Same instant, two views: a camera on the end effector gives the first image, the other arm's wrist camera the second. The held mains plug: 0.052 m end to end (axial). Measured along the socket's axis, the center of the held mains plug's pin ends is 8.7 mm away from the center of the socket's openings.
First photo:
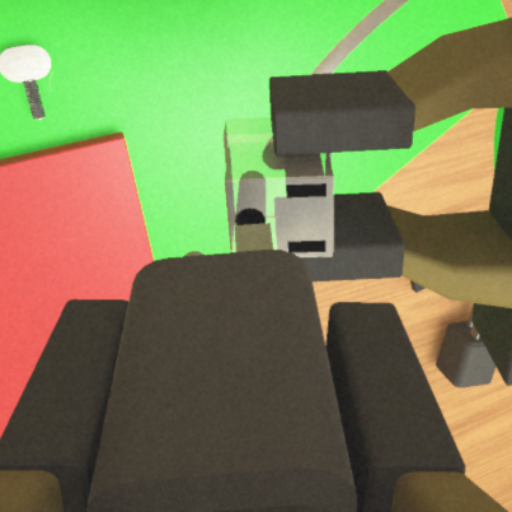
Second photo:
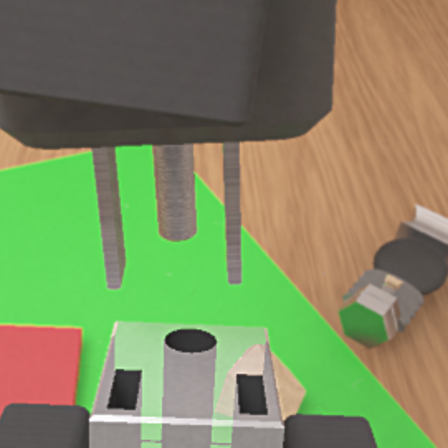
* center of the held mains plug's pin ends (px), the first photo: (227, 256)
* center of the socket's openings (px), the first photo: (280, 220)
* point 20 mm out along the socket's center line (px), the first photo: (282, 285)
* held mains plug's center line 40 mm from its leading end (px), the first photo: (230, 471)
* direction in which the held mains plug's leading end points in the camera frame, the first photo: [-0.04, -0.51, 0.86]
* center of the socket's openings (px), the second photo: (189, 365)
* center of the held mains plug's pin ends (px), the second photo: (176, 255)
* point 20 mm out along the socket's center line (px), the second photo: (197, 185)
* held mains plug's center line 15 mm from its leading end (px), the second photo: (168, 128)
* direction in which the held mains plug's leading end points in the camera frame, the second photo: [0.04, 0.90, 0.44]
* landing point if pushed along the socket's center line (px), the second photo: (174, 323)
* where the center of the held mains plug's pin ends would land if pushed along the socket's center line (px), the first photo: (230, 230)

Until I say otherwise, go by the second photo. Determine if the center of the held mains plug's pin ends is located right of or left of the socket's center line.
left

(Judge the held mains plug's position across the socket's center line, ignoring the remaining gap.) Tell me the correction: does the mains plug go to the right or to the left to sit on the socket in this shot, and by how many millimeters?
To the right, 1.9 millimeters

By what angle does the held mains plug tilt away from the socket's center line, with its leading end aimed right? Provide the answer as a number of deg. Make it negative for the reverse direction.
5

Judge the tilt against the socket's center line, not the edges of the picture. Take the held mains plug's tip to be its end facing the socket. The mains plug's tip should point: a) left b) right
a

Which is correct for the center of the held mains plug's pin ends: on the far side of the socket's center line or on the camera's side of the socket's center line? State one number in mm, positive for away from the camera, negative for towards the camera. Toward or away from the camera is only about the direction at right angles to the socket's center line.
10.0

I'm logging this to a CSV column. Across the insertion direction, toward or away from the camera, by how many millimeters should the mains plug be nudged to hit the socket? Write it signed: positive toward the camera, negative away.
10.0

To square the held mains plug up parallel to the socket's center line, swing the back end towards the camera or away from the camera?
away

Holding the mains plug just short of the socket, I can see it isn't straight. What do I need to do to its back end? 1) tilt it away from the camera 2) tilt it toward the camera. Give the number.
1
